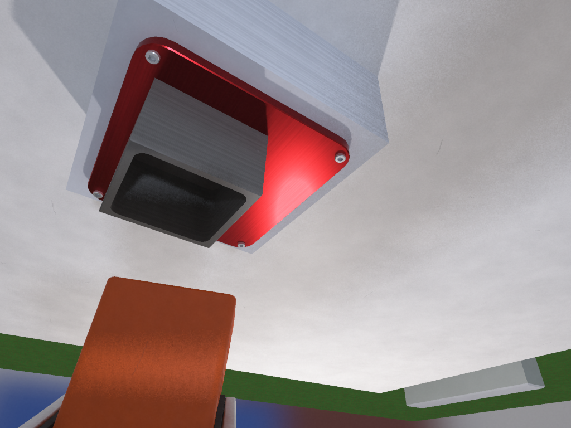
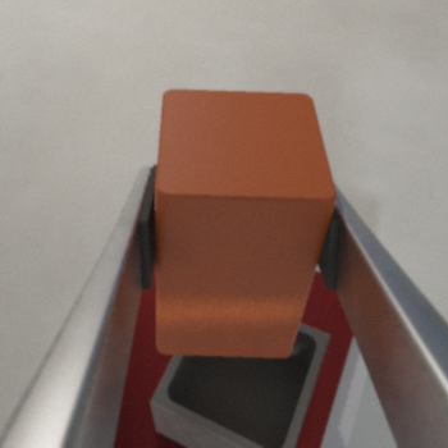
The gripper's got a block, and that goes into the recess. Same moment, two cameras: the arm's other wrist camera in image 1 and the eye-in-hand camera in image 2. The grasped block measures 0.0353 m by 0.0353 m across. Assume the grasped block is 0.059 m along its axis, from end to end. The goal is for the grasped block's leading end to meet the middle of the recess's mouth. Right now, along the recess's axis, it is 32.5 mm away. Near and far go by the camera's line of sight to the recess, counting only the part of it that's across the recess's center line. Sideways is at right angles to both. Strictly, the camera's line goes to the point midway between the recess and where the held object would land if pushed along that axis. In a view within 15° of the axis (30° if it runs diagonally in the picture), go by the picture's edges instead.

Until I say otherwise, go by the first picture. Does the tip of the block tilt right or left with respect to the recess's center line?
Right
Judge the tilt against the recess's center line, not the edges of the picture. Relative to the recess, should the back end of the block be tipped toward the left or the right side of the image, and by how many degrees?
Toward the right side, 2 degrees
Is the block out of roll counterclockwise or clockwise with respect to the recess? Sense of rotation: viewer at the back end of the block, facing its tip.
Counterclockwise
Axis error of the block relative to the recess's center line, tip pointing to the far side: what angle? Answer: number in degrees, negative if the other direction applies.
-7
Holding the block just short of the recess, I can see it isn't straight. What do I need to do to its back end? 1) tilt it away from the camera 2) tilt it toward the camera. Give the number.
2
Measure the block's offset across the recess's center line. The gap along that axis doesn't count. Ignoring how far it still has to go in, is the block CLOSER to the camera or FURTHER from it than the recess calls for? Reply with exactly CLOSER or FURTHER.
FURTHER
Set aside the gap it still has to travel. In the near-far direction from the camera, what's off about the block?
It's too far from the camera.
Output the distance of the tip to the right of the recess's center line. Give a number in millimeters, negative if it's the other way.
8
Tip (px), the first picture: (179, 302)
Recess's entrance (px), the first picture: (176, 204)
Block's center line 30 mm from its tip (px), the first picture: (151, 409)
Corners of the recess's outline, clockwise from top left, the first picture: (137, 149), (250, 197), (205, 243), (108, 210)
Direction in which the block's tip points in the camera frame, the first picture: [0.11, -0.86, 0.49]
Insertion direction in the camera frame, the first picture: [0.04, -0.81, 0.58]
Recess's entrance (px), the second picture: (243, 367)
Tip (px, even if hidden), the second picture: (222, 298)
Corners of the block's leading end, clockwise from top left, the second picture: (164, 248), (276, 251), (289, 357), (158, 353)
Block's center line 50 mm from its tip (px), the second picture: (237, 169)
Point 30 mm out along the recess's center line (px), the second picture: (248, 325)
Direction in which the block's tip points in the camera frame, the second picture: [-0.03, 0.76, 0.66]
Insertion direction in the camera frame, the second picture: [0.03, 0.68, 0.74]
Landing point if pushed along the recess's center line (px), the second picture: (220, 346)
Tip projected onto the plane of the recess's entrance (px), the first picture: (198, 217)
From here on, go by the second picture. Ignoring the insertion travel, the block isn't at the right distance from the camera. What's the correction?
Bring it closer to the camera.
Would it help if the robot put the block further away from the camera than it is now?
No
